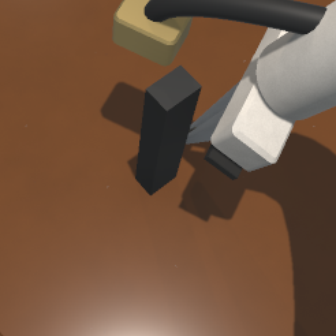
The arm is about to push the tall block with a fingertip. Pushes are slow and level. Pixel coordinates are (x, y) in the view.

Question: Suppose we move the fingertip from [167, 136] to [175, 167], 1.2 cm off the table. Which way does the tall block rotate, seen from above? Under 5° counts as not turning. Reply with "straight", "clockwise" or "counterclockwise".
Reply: clockwise
